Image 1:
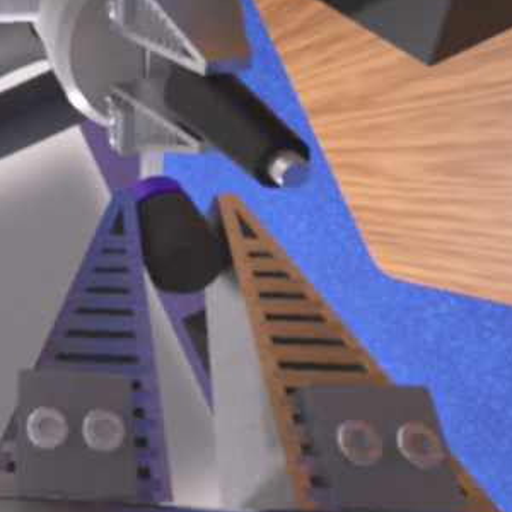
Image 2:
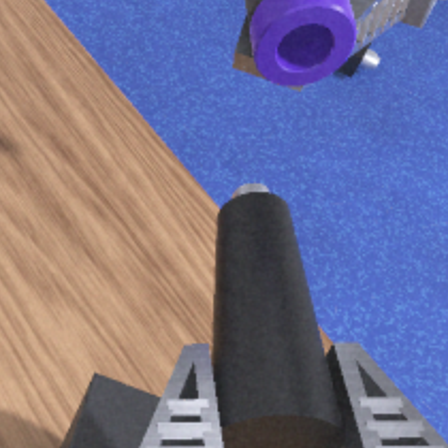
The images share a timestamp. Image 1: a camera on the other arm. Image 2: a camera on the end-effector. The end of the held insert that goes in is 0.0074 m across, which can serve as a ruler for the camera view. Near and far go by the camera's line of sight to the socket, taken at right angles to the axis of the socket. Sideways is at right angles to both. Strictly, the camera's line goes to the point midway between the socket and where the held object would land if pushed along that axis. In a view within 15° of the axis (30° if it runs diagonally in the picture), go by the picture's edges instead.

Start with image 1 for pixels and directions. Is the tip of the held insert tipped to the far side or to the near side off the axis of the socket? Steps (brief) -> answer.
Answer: Tip at (295, 175)
50 mm back along its center line: (201, 91)
If it were straight, that would be at (209, 97)
The difference has a component of 9.6 px to the near side
At about 2.88 px/mm, that's 9.6 / 2.88 = 3.3 mm
Its back end leans asin(3.3 / 50) = 4° that way, so its tip points to the far side
Answer: Far side
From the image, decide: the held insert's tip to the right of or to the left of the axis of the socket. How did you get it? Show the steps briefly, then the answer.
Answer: Tip at (295, 175), socket at (152, 204)
Gap along the axis ≈ 1.0 mm
Pushed straight in, it lands at (297, 177)
Its miss has a component of 129.1 px right
Scale that way ≈ 4.65 px/mm
Offset = 129.1 / 4.65 = 27.8 mm
Answer: Right
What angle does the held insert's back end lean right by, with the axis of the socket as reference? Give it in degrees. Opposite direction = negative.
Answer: -1
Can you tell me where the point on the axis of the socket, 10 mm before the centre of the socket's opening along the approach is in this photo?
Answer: (139, 183)
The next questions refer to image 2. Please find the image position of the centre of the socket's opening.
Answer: (304, 48)
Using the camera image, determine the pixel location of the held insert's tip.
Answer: (250, 195)
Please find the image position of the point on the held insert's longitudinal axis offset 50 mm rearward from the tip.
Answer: (273, 427)
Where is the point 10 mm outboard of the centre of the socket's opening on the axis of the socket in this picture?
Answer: (314, 94)
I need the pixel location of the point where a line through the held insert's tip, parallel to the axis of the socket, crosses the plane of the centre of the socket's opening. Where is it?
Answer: (250, 192)
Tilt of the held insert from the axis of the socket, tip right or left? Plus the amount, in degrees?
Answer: Right, 1°
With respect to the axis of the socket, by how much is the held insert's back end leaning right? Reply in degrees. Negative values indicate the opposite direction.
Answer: -1
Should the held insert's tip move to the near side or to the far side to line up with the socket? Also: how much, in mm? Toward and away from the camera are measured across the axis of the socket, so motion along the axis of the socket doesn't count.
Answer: Near side, 30.5 mm
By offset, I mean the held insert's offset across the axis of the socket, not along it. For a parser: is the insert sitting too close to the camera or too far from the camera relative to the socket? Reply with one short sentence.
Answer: It is too far from the camera.
